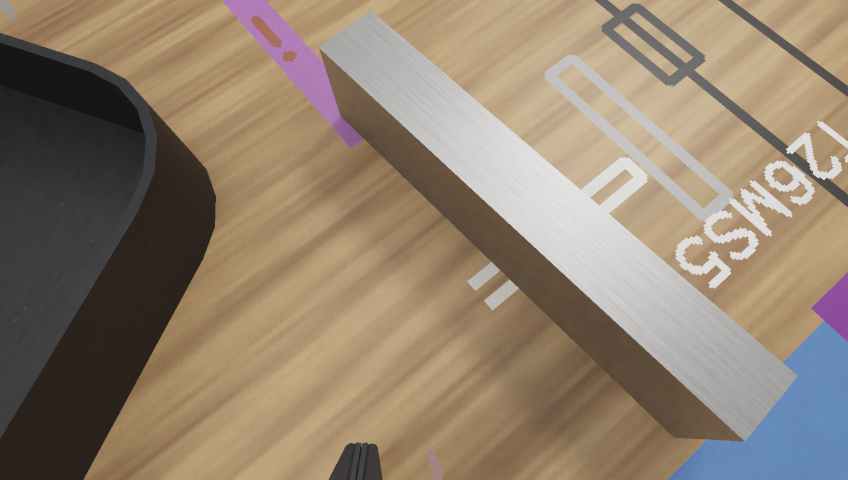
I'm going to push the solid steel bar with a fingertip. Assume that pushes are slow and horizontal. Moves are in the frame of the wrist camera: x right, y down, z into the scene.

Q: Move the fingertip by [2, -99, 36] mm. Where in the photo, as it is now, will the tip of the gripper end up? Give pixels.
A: [385, 41]

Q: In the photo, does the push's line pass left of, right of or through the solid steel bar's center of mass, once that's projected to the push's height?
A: Left of it

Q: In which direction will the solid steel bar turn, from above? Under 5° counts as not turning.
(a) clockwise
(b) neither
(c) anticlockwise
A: a
